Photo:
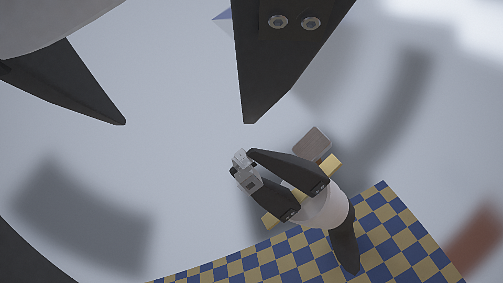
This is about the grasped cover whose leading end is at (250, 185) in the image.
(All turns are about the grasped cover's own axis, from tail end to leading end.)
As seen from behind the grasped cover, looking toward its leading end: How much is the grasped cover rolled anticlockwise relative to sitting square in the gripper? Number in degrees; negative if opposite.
+8
